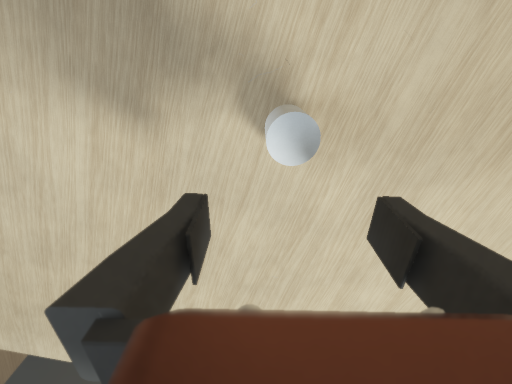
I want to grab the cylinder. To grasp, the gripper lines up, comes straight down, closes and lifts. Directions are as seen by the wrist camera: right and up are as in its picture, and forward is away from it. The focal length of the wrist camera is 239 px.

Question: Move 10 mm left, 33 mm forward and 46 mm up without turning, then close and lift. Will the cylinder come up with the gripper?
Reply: Yes.
